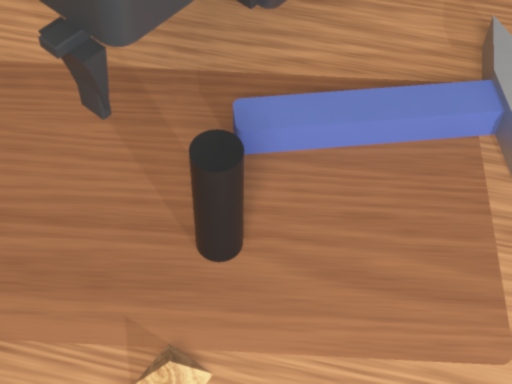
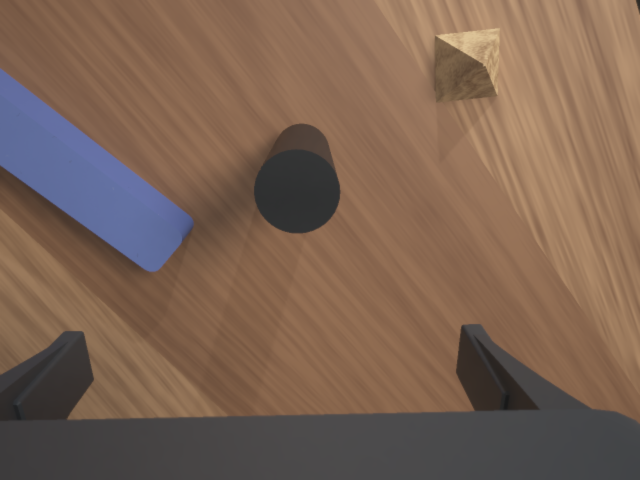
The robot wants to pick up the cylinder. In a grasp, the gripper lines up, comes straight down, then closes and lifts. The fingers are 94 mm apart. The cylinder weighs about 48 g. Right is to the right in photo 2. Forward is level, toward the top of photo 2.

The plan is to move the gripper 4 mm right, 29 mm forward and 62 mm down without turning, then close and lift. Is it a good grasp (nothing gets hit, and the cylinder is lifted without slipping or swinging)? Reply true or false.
true

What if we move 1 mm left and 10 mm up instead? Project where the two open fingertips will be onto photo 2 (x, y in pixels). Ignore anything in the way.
(65, 381) and (467, 374)

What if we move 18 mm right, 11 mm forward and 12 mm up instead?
(139, 342) and (560, 334)

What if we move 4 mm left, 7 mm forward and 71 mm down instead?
(160, 236) and (395, 233)
